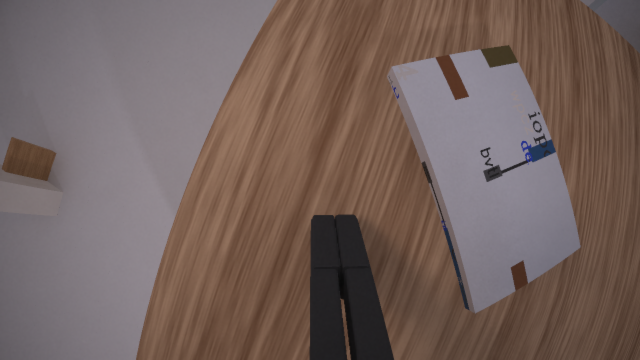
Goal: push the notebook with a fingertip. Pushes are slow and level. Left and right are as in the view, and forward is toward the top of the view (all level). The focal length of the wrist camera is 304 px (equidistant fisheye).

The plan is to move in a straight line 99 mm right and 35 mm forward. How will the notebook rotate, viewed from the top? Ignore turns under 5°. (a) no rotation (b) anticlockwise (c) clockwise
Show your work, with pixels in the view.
The push goes from (334, 230) to (506, 161).
In the view, it goes mostly right.
The center of mass is at (499, 165).
The push's line passes through the center of mass.
Pushing right, through the center of mass, slides it with almost no turn.
Answer: a
